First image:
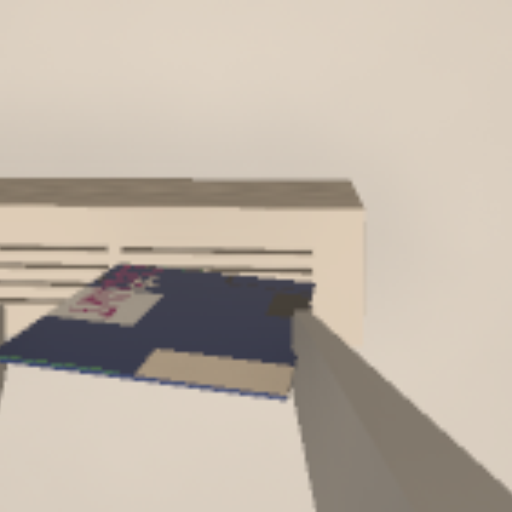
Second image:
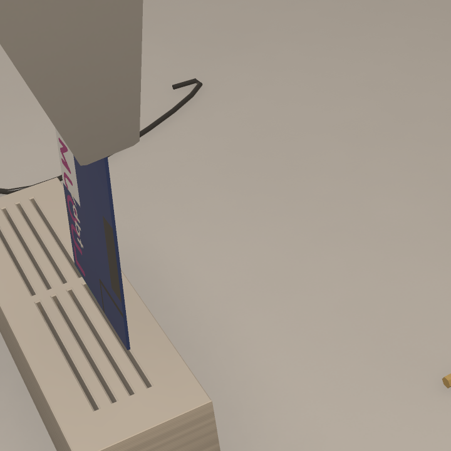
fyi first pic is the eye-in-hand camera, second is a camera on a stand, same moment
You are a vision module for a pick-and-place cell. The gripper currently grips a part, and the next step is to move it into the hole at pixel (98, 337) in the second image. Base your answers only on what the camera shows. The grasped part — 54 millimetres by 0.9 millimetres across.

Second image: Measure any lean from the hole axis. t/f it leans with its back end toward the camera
false
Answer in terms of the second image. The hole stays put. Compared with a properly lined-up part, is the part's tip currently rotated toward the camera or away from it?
The tip is rotated 8° toward the camera.
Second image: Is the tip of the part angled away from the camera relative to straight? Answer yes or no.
no
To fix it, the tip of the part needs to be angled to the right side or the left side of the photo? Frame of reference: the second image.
It needs to be angled to the right side.
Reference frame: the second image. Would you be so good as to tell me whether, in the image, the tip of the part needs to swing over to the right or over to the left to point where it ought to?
It needs to swing 5° over to the right.
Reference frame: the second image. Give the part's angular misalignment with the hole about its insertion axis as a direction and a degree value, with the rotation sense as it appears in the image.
clockwise 3 deg
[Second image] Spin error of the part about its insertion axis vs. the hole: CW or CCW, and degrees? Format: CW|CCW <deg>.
CW 3
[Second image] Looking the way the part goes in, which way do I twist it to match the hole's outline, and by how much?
Counterclockwise, 3°
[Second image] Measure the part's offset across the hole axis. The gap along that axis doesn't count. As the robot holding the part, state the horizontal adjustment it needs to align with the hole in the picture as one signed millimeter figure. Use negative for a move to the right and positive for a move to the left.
+2.9 mm
